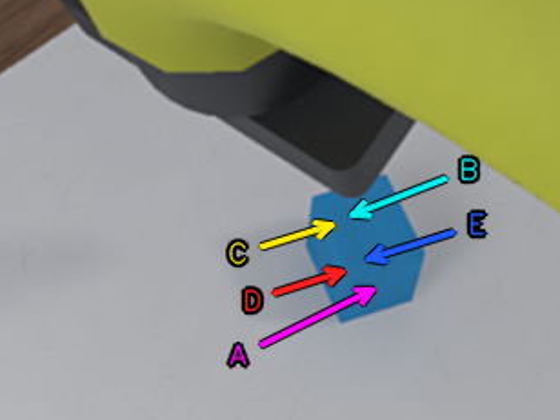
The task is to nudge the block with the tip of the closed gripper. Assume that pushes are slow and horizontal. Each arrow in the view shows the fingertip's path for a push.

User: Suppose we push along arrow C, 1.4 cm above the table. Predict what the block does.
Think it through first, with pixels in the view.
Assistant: The push goes from (262, 246) to (331, 225).
In the view, it goes mostly right.
The center of mass is at (363, 249). Projected to the push's height, it's at (361, 257).
The push's line passes above the center of mass.
Pushing right, above the center of mass, turns it clockwise.
Answer: It slides, and turns clockwise by about 20° (seen from above).
